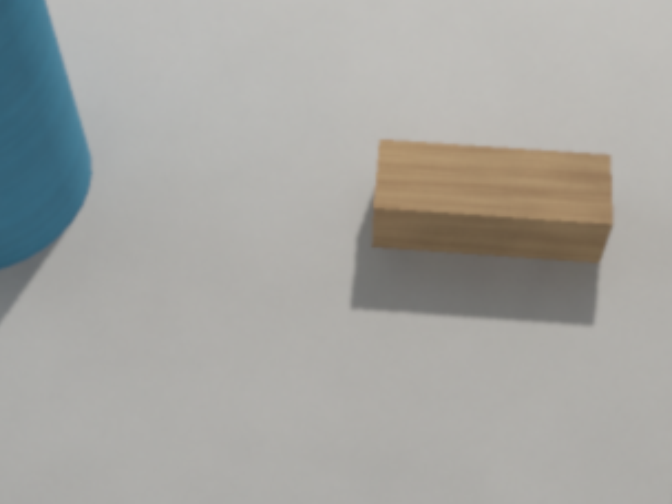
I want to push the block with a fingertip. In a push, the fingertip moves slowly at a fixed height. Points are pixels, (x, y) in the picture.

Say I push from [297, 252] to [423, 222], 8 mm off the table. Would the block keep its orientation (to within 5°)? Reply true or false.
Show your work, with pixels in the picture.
In the picture, it goes mostly right.
The center of mass is at [490, 201]. Projected to the push's height, it's at [489, 206].
The push's line passes through the center of mass.
Pushing right, through the center of mass, slides it with almost no turn.
Answer: true
